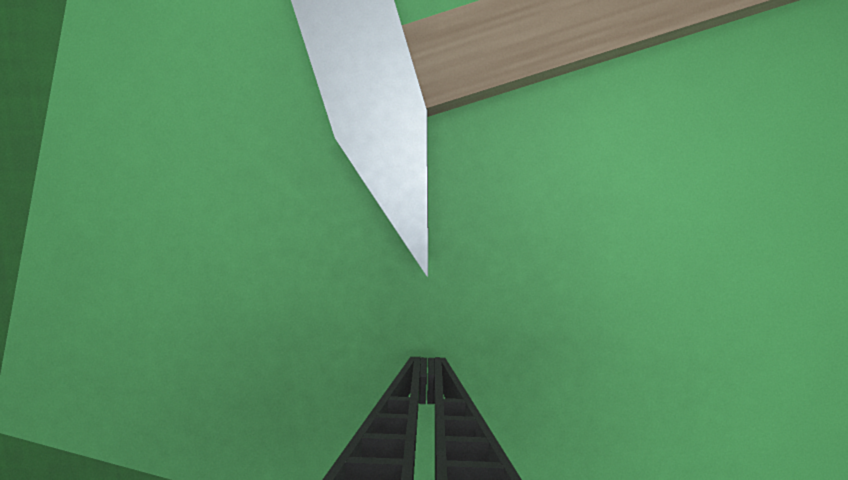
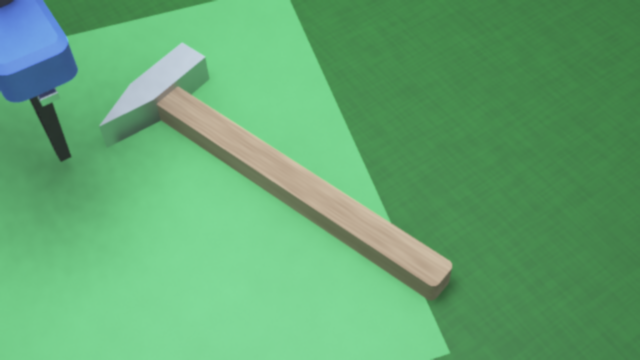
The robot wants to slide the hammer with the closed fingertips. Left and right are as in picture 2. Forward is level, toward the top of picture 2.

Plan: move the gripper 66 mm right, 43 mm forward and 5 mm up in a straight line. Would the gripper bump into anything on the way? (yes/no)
yes
